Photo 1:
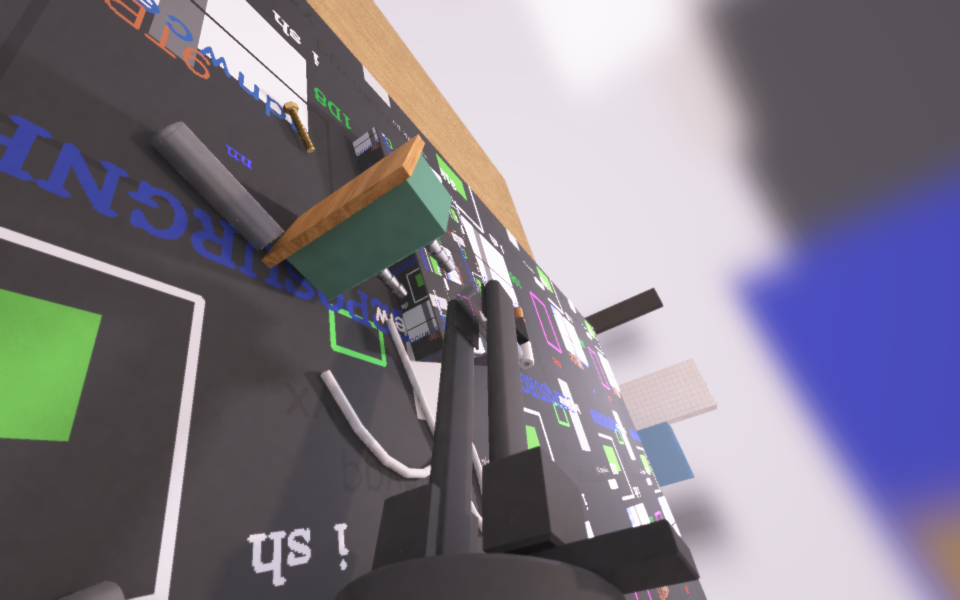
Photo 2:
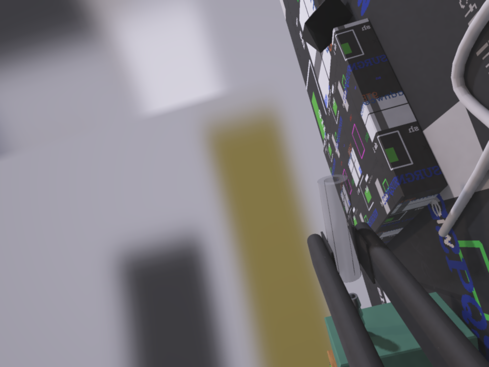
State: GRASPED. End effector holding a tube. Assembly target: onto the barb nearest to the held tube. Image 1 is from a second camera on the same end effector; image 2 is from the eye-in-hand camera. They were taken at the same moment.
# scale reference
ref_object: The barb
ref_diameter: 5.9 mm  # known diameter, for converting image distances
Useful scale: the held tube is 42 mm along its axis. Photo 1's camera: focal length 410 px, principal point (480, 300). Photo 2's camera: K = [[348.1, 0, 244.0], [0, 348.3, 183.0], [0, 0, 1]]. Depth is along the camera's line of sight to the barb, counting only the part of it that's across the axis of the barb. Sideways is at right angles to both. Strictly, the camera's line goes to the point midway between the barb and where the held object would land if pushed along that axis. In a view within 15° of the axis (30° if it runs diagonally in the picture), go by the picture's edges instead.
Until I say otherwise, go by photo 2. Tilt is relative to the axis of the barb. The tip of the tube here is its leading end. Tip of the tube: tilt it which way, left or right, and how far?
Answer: 3° to the right
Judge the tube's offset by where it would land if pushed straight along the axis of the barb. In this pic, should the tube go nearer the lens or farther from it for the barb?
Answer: Farther
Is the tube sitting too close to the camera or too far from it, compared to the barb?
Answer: Too close
